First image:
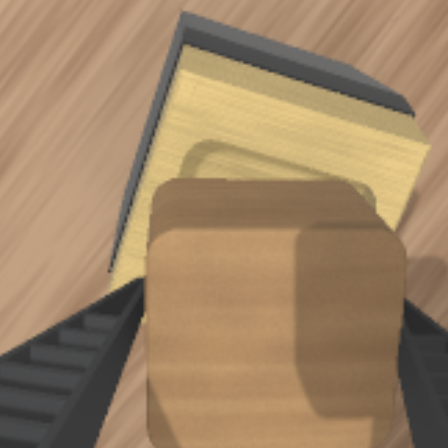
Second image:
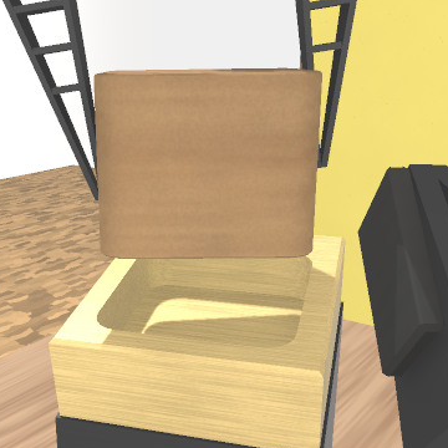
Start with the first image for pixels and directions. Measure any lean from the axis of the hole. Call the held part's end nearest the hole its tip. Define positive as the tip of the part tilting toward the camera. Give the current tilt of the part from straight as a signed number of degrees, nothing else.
-10

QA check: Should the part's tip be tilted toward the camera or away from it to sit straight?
The tip should be tilted 10° toward the camera.

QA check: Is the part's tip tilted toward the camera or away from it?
The tip is tilted 10° away from the camera.

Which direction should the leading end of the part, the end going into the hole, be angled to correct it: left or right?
right

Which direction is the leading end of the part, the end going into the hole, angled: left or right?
left

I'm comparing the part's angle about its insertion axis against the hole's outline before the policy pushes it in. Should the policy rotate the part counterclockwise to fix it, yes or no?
No.

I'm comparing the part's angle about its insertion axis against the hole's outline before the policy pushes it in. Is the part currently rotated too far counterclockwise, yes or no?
Yes.

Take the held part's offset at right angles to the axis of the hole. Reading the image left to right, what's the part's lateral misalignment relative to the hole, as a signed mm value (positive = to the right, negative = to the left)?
-1 mm
